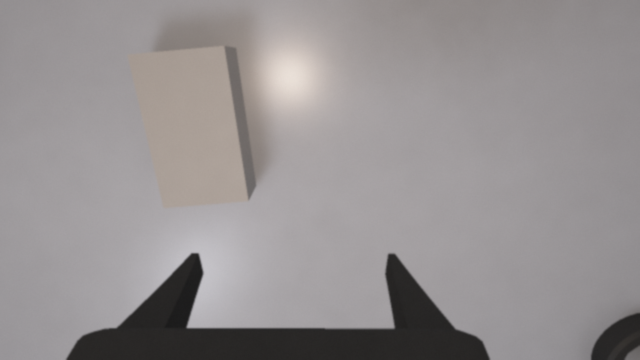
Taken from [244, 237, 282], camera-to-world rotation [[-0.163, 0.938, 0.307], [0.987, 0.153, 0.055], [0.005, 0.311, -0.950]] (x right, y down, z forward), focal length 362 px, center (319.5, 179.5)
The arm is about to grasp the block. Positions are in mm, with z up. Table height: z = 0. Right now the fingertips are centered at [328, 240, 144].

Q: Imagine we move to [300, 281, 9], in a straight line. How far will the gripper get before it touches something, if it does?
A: All the way

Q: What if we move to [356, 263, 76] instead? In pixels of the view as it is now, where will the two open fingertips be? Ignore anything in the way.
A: [267, 250] and [392, 250]

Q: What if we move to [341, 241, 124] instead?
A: [214, 265] and [375, 265]

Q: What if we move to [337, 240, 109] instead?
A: [220, 242] and [370, 242]

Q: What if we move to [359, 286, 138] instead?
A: [297, 325] and [463, 325]
